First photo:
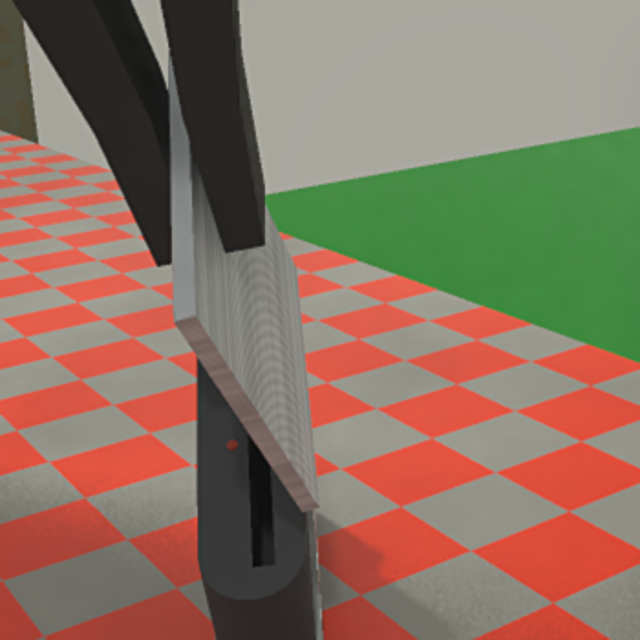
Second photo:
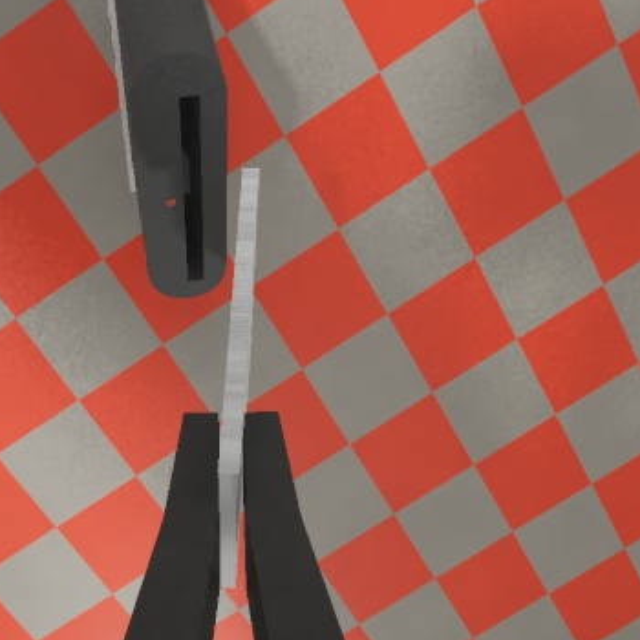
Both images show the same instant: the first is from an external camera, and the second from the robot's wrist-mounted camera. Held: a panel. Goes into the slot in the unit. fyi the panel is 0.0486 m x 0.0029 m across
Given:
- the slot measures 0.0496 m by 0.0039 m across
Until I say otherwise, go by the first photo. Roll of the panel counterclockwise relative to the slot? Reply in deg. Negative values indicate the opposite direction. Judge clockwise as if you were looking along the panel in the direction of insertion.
0
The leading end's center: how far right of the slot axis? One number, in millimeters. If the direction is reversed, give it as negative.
8.5
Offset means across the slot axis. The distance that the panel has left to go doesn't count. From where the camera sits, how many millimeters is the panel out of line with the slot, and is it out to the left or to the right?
8.5 mm, to the right
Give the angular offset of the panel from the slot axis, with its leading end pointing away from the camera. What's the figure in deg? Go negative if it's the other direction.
4
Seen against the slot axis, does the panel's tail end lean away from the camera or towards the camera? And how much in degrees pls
towards, 4°
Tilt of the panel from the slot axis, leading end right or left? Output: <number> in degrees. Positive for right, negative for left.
13
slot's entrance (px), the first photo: [258, 443]
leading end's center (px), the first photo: [299, 382]
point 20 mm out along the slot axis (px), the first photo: [249, 380]
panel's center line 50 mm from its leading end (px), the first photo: [204, 213]
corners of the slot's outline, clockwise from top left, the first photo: [243, 337], [264, 335], [275, 564], [252, 567]
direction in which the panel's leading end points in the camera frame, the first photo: [0.16, 0.59, 0.79]
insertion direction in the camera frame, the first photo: [-0.05, 0.68, 0.73]
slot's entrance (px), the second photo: [193, 199]
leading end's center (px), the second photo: [247, 260]
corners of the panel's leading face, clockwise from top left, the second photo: [242, 166], [259, 167], [251, 331], [238, 331]
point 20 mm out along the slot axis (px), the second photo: [206, 264]
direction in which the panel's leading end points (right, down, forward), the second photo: [0.08, -0.84, 0.53]
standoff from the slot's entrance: 19.2 mm
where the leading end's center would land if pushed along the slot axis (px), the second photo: [232, 197]
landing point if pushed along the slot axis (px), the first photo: [305, 442]
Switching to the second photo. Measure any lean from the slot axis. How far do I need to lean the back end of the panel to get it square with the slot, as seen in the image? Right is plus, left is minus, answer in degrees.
13°
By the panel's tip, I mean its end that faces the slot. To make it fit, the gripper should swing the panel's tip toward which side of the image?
Left
